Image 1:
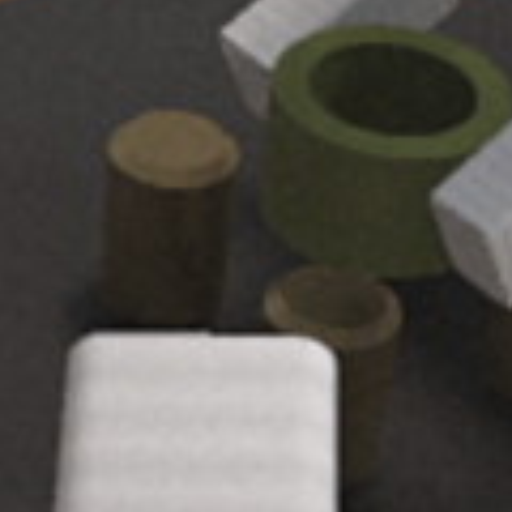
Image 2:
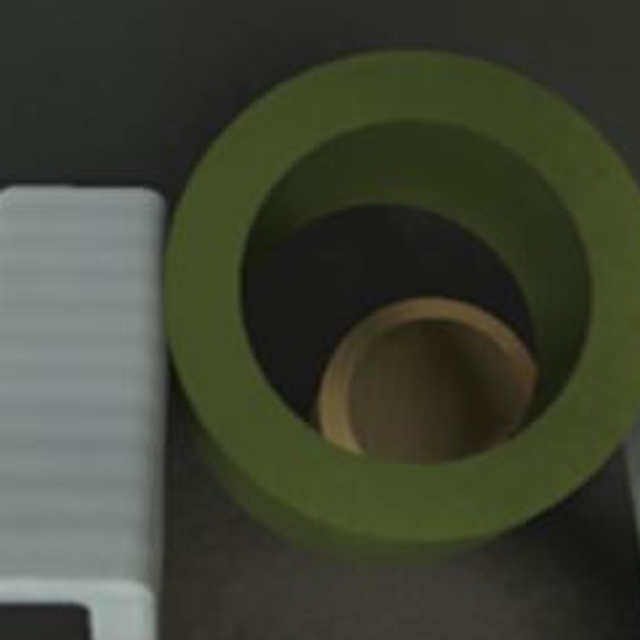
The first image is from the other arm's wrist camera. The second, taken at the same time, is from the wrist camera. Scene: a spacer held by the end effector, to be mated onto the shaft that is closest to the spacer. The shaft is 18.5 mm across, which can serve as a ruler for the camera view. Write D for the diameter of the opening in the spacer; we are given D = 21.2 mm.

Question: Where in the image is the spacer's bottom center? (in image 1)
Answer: (375,208)
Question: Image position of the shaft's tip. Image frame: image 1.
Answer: (334,295)
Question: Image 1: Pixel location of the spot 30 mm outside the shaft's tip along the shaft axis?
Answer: (362,102)
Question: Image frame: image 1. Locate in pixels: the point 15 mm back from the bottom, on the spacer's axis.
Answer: (390,107)
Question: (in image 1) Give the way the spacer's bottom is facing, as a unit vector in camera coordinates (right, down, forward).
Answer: [-0.12, 0.73, 0.68]
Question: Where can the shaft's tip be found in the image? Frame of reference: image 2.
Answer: (436,404)
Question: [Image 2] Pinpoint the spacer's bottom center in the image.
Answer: (386,348)
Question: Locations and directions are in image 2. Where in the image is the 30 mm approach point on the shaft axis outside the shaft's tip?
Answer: (498,322)
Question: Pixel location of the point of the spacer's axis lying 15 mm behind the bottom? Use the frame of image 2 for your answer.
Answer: (410,298)
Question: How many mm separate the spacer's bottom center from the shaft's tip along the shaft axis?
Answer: 17.8 mm
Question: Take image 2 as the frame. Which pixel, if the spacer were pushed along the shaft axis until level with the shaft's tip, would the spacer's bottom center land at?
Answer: (363,394)
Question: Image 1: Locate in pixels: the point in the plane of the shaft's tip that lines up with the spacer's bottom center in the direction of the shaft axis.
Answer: (358,320)
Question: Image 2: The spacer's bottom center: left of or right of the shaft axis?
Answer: left
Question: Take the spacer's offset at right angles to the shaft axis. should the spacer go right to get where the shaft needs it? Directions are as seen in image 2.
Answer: yes
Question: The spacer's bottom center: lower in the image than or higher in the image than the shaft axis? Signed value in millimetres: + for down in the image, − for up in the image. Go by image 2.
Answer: -0.8
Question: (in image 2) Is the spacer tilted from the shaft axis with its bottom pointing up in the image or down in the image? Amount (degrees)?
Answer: 0.0°
